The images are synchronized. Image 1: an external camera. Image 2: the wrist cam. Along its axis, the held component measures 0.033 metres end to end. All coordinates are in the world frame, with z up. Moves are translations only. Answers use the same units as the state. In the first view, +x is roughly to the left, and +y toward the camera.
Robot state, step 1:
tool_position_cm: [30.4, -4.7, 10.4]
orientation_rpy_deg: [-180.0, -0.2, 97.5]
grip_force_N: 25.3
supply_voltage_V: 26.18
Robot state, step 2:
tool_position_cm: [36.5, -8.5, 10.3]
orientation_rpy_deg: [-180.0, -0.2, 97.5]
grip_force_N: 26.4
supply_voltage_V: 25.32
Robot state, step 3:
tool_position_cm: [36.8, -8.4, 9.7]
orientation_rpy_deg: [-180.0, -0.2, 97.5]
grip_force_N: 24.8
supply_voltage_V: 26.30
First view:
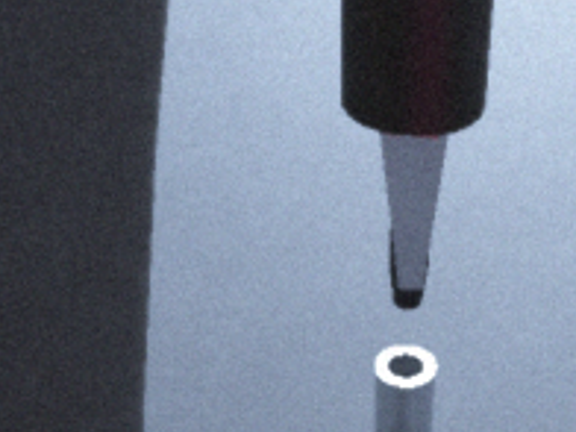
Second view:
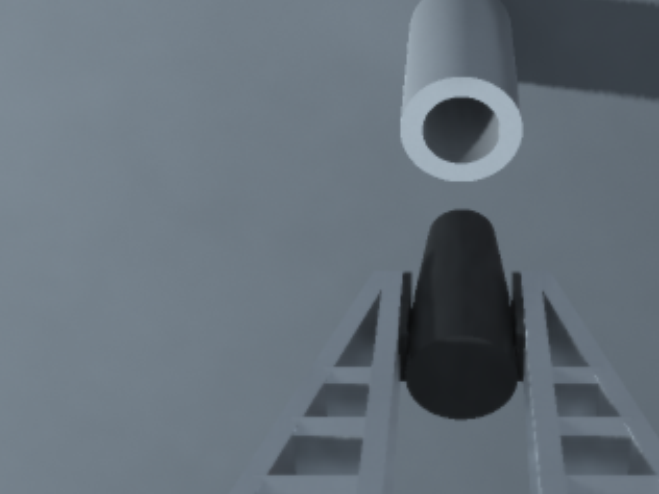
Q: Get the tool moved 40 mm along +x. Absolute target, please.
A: [40.8, -8.4, 9.7]

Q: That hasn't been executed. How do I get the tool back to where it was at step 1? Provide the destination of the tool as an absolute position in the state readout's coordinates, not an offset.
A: [30.4, -4.7, 10.4]
